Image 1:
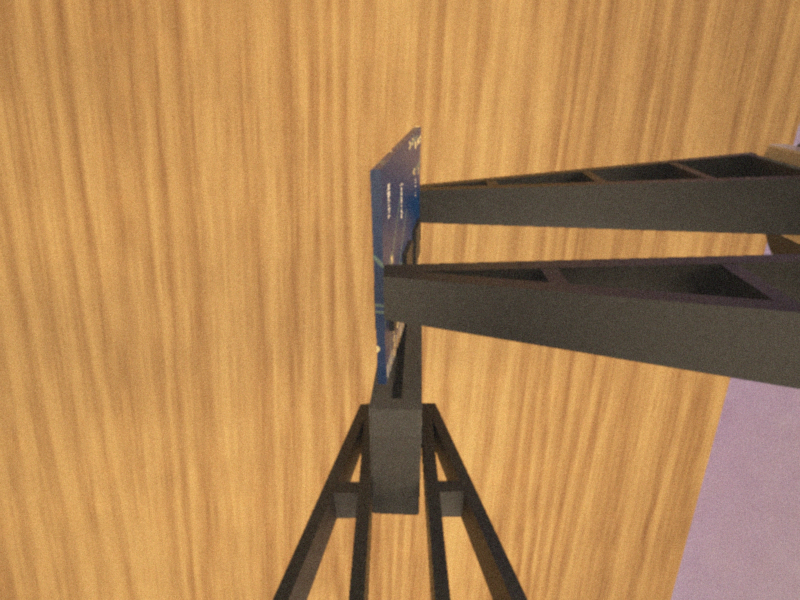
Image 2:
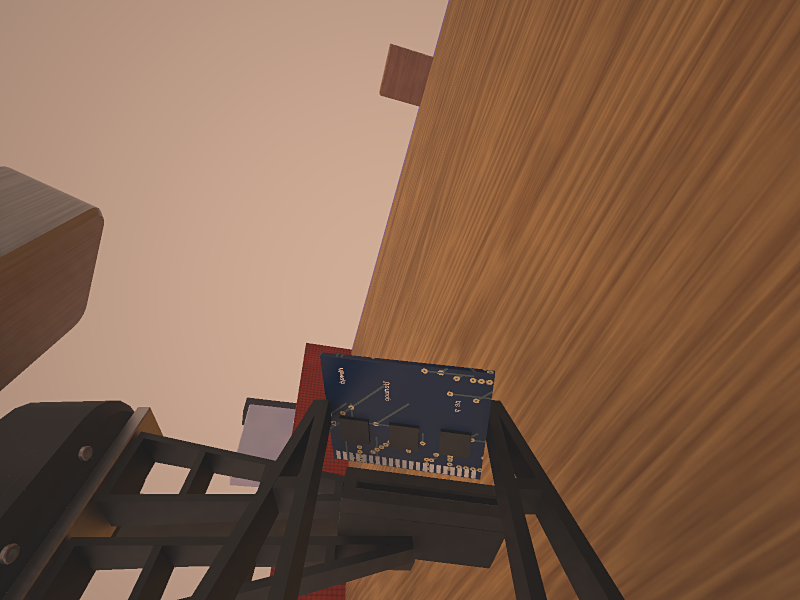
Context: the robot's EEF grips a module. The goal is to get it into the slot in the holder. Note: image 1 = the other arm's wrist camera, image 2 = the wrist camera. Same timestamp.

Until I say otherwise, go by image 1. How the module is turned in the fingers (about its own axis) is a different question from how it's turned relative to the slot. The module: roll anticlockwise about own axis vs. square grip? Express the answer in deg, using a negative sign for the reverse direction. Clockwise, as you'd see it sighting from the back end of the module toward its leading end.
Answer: -9
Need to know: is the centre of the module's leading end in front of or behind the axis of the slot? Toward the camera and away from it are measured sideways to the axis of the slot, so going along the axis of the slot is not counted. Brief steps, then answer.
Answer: Image 1: leading end at (401, 322), slot at (400, 347)
Image 2: leading end at (405, 466), slot at (428, 492)
Let g be the gap along the axis, d the offset away from image 1's camera, and s the offset to the right in image 1
s ≈ 0.1 mm
In image 1 it looks 5.9 mm out along the axis: 0.88 g + 0.47 d = 5.9
In image 2 it looks -8.5 mm across the axis (right is positive): 0.95 d + 0.3 s = -8.5
Solving: g = 11.5 mm, d = -9.0 mm
Answer: in front
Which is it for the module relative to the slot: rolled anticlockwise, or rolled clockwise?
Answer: clockwise
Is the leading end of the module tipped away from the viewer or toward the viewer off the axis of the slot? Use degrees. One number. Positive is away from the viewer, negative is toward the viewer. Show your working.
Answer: Leading end at (401, 322)
30 mm back along its center line: (401, 195)
If it were straight, that would be at (402, 190)
The difference has a component of 2.9 px toward the viewer
At about 0.66 px/mm, that's 2.9 / 0.66 = 4.4 mm
Its back end leans asin(4.4 / 30) = 8° that way, so its leading end points away from the viewer
Answer: +8
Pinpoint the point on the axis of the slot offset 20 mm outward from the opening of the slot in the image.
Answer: (401, 275)
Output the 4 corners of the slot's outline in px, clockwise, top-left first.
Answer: (400, 313), (407, 314), (401, 397), (391, 396)
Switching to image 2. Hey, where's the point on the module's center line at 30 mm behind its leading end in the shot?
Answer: (405, 392)
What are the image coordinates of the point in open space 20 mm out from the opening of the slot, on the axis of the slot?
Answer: (440, 450)
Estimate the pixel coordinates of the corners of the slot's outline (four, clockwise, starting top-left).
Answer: (358, 480), (497, 498), (498, 504), (357, 486)
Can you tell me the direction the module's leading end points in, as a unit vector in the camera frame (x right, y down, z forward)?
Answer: [0.01, 0.85, 0.52]
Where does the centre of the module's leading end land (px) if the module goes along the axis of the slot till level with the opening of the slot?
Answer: (400, 490)
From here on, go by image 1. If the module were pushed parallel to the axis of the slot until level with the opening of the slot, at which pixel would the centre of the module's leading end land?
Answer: (401, 365)
